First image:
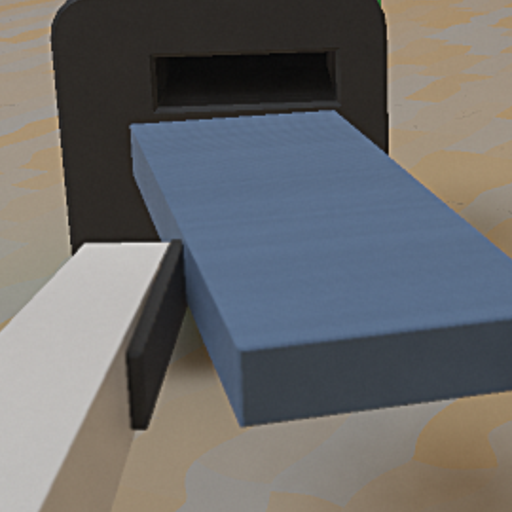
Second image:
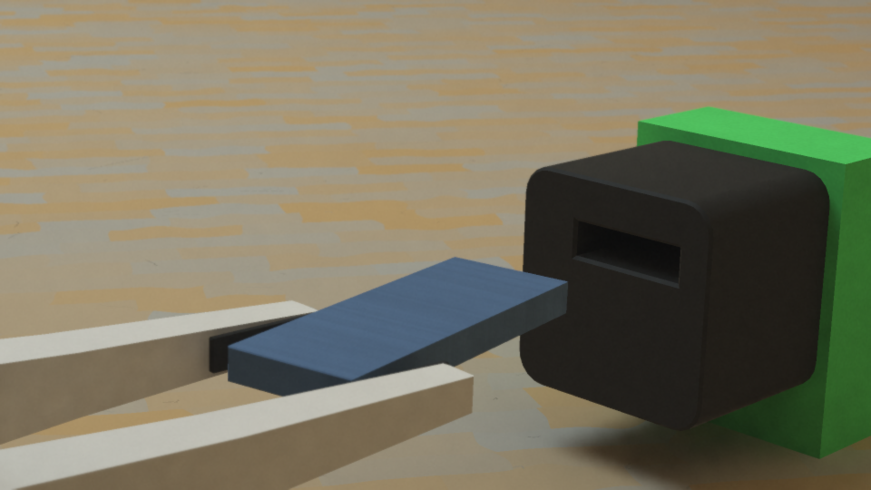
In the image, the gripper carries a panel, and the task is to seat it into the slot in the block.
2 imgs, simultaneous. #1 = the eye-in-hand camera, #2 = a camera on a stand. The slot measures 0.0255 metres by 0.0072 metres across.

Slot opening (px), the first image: (246, 80)
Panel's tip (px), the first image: (234, 141)
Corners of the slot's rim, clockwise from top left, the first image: (154, 58), (335, 52), (336, 102), (157, 108)
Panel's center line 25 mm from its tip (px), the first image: (280, 200)
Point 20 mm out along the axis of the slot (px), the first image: (245, 113)
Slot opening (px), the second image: (625, 252)
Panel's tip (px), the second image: (510, 284)
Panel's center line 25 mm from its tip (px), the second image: (436, 316)
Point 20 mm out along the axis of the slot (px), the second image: (558, 271)
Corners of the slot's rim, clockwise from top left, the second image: (576, 221), (678, 248), (676, 284), (574, 256)
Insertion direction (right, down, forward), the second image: [0.70, -0.17, 0.69]
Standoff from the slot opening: 32.2 mm
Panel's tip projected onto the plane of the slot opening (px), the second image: (620, 253)
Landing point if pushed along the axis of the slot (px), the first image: (238, 84)
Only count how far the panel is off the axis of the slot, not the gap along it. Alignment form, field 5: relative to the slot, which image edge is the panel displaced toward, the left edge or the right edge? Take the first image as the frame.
Left edge
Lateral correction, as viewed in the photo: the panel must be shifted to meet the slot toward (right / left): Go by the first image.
Right
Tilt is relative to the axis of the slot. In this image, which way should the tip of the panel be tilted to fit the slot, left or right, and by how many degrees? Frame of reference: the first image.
Right, 11.4 degrees
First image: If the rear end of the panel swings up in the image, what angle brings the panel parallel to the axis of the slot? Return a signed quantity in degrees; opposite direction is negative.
-0.6
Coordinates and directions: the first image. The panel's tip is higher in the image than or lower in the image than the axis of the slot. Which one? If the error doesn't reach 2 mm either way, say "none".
none
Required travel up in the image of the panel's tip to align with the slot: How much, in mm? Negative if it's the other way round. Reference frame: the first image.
0.5
